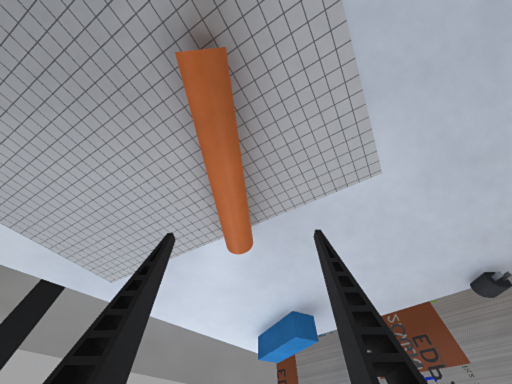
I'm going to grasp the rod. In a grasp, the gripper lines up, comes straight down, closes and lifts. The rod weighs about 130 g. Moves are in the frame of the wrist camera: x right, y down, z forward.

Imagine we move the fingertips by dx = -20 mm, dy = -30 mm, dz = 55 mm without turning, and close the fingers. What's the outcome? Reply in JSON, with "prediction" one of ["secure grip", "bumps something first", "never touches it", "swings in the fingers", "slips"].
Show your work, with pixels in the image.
Open fingertips: [177, 186] and [271, 184]
Their height above the table: 30 mm
Way in: clear.
The fingers overlap it by 2 mm from their tips.
They meet a corner or a slope.
That's too steep for friction to hold.
Answer: {"prediction": "slips"}

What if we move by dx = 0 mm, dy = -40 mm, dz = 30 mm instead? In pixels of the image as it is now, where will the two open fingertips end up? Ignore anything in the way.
[191, 172] and [301, 169]

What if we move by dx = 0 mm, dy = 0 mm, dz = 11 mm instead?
[181, 232] and [309, 229]
